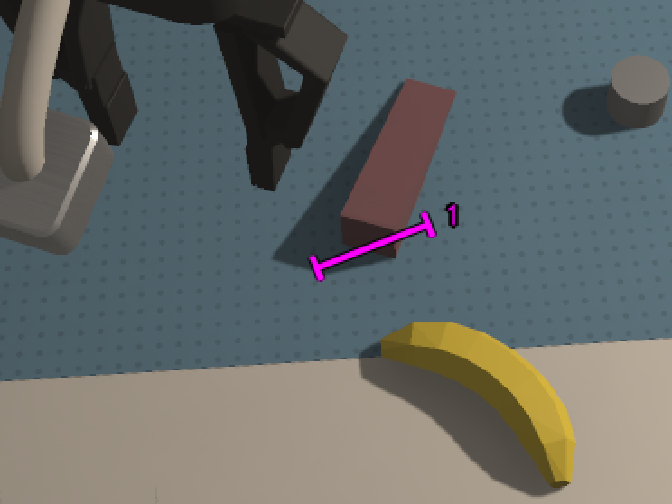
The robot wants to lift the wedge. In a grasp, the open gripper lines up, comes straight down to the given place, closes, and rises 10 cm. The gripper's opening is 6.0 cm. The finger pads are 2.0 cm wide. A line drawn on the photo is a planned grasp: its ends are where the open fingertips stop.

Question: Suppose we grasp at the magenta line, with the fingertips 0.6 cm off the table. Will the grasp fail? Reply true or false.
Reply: true
